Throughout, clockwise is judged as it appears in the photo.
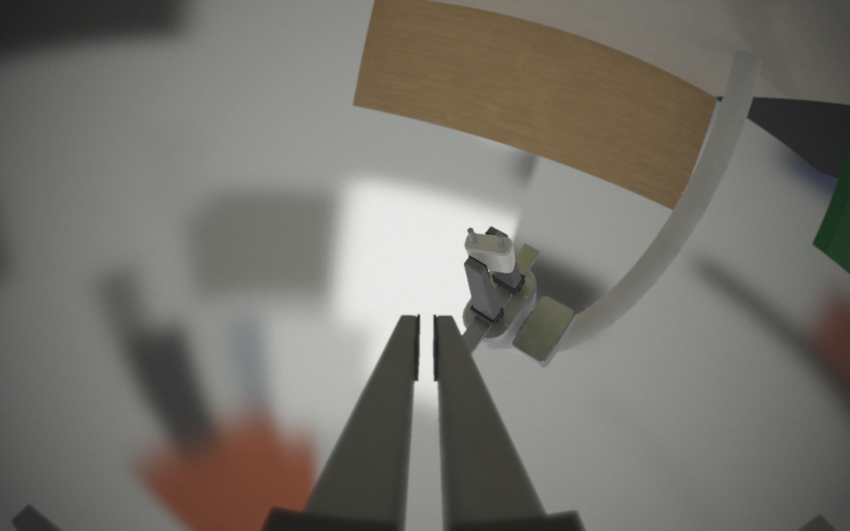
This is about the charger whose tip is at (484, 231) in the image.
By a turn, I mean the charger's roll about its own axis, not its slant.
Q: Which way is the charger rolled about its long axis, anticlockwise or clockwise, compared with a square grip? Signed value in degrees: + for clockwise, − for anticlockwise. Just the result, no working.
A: -20.5
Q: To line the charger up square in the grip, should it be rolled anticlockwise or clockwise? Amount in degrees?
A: clockwise, 20.5 degrees
